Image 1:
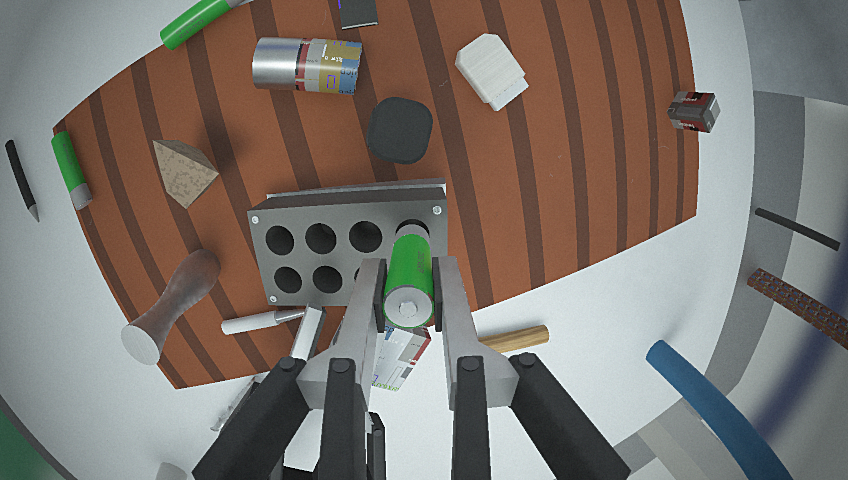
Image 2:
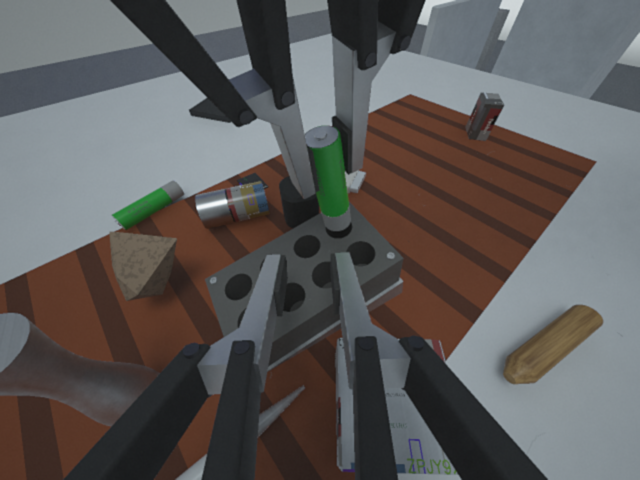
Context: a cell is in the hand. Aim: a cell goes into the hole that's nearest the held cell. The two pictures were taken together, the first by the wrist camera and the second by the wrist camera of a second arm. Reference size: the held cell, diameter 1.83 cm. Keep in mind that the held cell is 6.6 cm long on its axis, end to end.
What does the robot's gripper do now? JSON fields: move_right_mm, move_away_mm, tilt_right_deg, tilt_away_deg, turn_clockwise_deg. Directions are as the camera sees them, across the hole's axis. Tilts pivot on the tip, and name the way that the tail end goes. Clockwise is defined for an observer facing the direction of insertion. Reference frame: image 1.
{"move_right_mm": 0.0, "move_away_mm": 0.0, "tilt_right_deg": 0, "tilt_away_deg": 0, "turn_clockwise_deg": 0}
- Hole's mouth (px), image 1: (412, 235)
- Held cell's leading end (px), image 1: (412, 240)
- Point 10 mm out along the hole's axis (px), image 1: (412, 241)
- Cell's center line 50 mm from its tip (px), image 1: (409, 286)
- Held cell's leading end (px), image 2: (337, 220)
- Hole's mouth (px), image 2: (338, 227)
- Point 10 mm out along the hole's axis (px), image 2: (337, 218)
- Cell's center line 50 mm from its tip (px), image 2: (325, 161)
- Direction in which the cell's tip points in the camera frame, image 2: [0.18, 0.55, 0.82]
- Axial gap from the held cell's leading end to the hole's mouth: 0.0082 m
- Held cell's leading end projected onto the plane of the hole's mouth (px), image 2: (338, 227)
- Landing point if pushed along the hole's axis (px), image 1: (412, 235)
